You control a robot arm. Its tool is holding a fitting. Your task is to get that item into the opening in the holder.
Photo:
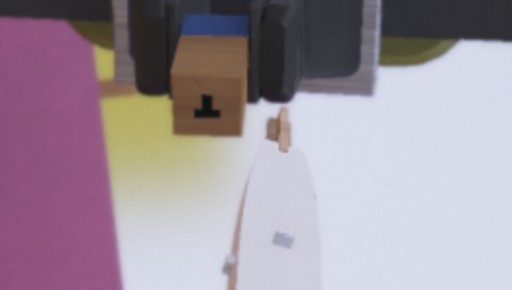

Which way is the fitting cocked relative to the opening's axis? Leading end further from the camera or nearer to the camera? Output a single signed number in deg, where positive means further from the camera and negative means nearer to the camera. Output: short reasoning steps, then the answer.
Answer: If it were straight, the fitting would be seen about 28° from end-on
It's seen about 23° from end-on
Its back end leans 28 - 23 = 5° nearer to the camera, so its leading end points further from the camera
Final answer: 5

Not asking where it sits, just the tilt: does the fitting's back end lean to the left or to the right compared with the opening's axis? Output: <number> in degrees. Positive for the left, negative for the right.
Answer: 0

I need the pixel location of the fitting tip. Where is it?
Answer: [281, 115]

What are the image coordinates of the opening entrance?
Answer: [206, 106]

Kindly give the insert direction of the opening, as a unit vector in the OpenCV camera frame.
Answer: [0.03, -0.52, 0.85]

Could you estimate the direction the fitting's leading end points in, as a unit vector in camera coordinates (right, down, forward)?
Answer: [0.02, -0.45, 0.89]

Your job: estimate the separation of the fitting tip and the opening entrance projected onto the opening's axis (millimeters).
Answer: 0.2 mm

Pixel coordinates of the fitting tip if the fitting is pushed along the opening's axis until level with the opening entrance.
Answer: [281, 115]
